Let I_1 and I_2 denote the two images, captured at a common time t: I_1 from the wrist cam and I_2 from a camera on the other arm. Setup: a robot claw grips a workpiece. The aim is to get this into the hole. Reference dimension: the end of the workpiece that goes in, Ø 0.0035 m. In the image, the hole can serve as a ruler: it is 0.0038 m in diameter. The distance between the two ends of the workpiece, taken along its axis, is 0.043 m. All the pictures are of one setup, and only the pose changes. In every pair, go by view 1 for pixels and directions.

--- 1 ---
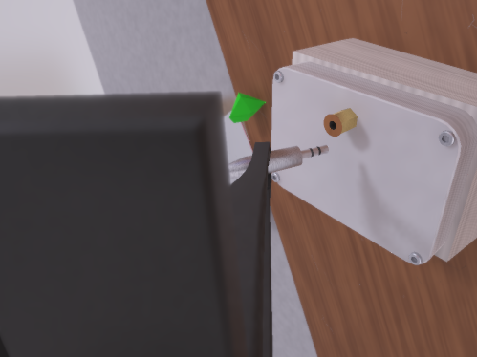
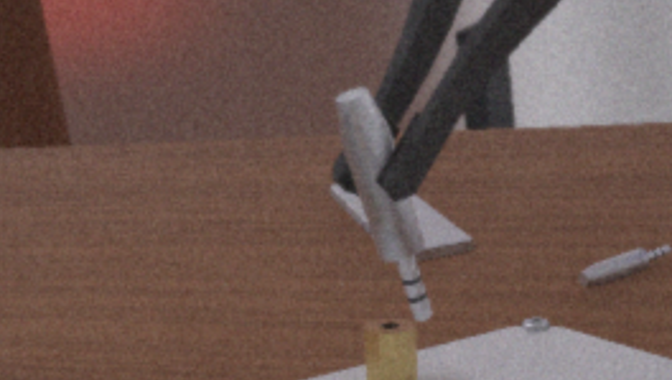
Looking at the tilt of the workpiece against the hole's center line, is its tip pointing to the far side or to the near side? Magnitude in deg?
near side, 15°

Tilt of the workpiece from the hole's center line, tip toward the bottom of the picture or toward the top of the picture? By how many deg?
down, 11°

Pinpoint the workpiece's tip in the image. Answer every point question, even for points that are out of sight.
[327, 148]

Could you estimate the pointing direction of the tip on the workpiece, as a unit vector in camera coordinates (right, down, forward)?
[0.89, -0.20, 0.41]

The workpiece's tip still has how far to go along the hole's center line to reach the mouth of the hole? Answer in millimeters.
3.3 mm

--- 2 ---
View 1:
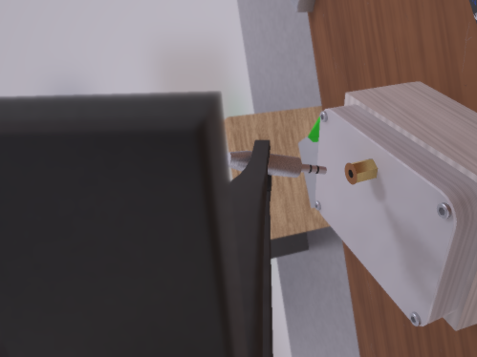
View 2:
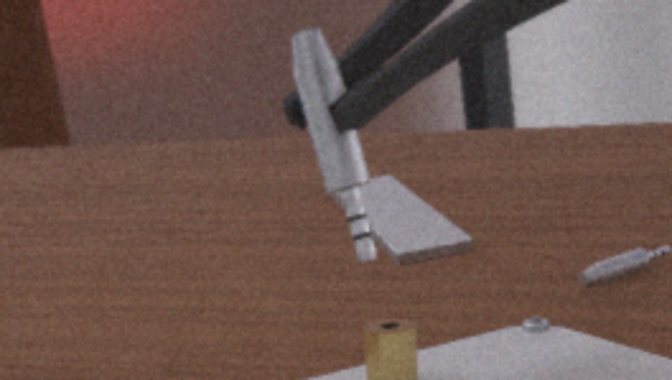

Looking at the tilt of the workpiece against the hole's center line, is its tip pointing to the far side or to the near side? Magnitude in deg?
far side, 9°

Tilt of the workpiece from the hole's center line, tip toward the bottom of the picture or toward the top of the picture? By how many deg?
down, 17°

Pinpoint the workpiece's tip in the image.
[325, 170]

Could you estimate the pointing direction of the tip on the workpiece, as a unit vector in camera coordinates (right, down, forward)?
[0.86, 0.12, 0.49]

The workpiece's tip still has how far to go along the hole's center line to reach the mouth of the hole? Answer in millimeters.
12.0 mm
